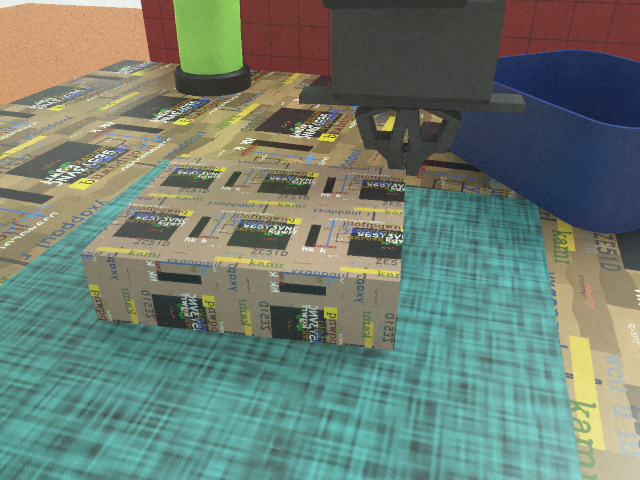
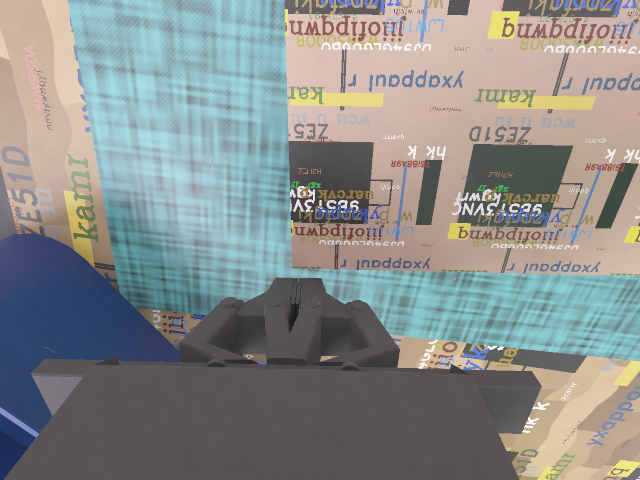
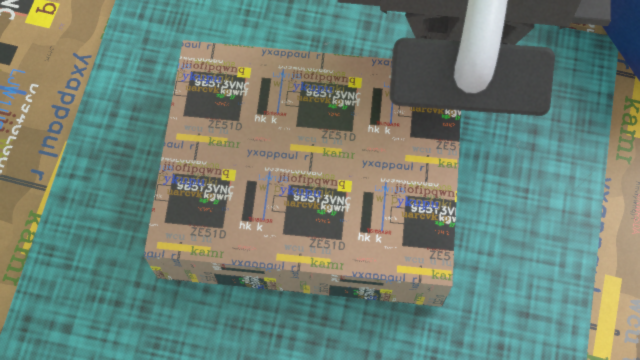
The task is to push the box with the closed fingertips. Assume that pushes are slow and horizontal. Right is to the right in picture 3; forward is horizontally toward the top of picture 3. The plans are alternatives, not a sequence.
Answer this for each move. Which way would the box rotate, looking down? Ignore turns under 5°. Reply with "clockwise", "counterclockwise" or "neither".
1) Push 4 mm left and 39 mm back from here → clockwise
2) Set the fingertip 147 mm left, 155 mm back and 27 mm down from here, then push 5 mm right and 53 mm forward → clockwise
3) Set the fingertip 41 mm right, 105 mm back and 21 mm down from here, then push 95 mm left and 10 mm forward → clockwise
